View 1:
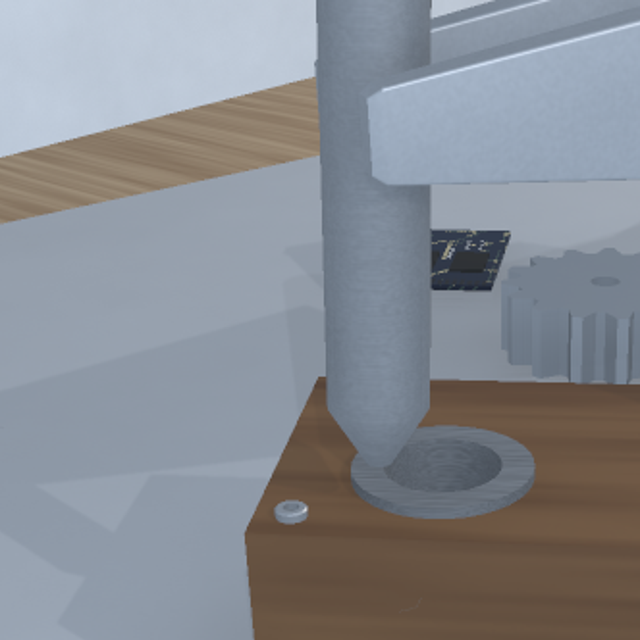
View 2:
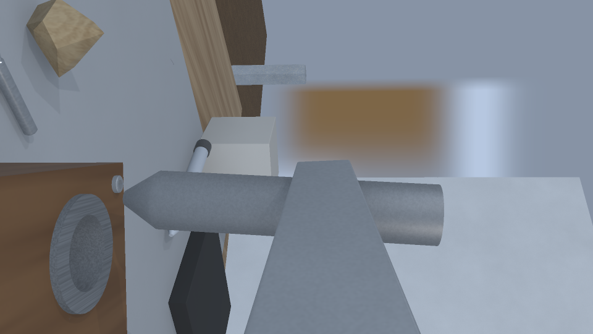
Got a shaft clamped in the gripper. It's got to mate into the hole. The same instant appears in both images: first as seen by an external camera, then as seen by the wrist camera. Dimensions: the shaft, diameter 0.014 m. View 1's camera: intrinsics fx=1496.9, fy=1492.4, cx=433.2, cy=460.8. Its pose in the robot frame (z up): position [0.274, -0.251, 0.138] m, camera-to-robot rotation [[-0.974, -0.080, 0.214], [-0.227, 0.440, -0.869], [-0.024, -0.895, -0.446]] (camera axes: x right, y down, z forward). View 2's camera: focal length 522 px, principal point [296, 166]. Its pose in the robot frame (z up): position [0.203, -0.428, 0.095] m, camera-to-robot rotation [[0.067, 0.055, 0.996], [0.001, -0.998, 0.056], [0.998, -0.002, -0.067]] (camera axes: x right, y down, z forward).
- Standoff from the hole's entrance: 6.1 mm
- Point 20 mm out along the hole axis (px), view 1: [439, 338]

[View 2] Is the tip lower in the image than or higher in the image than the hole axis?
Higher

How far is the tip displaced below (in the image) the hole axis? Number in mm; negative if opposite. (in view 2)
-12.9

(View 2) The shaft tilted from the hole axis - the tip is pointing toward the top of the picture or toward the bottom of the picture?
Up

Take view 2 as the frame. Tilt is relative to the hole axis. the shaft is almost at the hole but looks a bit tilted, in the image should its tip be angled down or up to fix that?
its tip should be angled down.
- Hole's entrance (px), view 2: [88, 252]
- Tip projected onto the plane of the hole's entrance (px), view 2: [101, 197]
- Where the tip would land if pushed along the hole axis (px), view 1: [381, 500]
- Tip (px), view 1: [379, 461]

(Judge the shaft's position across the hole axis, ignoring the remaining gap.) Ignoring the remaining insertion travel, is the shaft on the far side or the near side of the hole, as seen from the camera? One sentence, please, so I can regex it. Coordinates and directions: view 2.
It is on the far side.

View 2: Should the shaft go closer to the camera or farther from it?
Closer
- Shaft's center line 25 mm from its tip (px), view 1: [377, 288]
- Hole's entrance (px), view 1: [442, 464]

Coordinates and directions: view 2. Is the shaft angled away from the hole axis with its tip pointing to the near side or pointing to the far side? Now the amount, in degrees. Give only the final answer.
0.8° to the far side

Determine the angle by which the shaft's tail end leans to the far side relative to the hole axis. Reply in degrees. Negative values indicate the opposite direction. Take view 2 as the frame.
-0.8
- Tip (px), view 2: [125, 197]
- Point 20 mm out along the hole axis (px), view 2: [174, 253]

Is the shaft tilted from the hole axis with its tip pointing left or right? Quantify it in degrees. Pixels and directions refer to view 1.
1.7° left

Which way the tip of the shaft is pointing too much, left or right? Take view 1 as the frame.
It points too much to the left.
